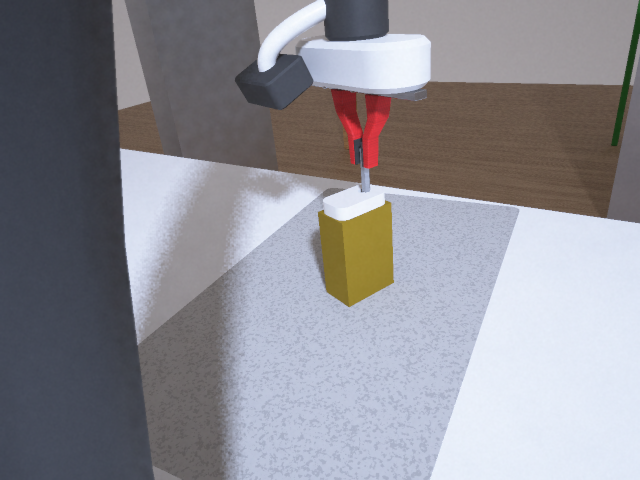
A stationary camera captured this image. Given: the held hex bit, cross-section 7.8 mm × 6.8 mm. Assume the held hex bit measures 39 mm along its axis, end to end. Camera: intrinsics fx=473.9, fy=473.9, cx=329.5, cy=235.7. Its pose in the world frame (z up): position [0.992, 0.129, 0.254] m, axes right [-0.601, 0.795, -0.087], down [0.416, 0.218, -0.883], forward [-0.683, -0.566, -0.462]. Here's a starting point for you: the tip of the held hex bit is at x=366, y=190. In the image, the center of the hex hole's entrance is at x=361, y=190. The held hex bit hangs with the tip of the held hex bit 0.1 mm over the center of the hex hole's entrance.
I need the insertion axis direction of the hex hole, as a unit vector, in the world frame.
[0.00, 0.00, -1.00]
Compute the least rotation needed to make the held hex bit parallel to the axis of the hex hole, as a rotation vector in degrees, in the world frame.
[0, 0, 0]
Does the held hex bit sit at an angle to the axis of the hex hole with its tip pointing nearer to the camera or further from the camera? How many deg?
0°
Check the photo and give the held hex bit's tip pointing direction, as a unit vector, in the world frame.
[0.00, 0.00, -1.00]
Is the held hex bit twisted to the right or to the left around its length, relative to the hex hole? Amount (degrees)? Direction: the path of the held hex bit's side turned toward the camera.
Unclear from this view: somewhere between 53° left and 1° left. A closer look or another angle would help.
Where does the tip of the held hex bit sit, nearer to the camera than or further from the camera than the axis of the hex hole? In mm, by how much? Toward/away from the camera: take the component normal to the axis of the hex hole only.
Unclear from this view: probably between 4.0 mm nearer and 7.0 mm further. I'd look again from closer, or from another side.
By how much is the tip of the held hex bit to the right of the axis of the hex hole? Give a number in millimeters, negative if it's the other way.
3.9
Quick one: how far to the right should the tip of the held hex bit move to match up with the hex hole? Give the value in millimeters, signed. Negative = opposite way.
-3.9
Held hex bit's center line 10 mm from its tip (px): x=365, y=180
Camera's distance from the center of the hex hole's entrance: 41.7 cm
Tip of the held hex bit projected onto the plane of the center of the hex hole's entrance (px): x=366, y=191
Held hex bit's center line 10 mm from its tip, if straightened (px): x=365, y=180
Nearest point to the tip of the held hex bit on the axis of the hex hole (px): x=361, y=190
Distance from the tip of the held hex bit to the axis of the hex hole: 4.1 mm
